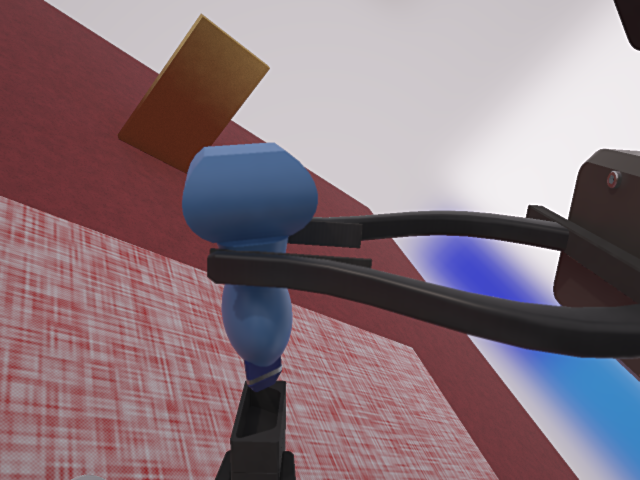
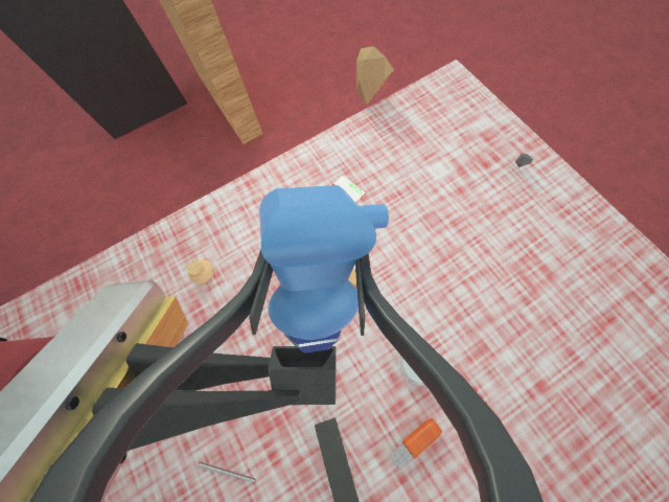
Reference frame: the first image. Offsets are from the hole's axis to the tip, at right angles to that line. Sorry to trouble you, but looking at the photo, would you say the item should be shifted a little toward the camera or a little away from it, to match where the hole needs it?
toward
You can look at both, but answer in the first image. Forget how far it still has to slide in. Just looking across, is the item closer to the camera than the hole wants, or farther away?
farther away
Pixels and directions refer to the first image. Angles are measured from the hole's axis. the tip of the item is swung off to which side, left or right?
right
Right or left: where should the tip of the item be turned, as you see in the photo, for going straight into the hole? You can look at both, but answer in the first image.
left
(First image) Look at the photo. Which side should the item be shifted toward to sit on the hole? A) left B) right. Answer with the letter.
A
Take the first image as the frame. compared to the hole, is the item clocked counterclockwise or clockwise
counterclockwise
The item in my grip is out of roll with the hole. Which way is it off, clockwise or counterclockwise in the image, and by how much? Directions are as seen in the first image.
Counterclockwise, by 13°.
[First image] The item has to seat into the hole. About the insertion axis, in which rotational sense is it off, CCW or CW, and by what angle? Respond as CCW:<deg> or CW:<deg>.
CCW:13
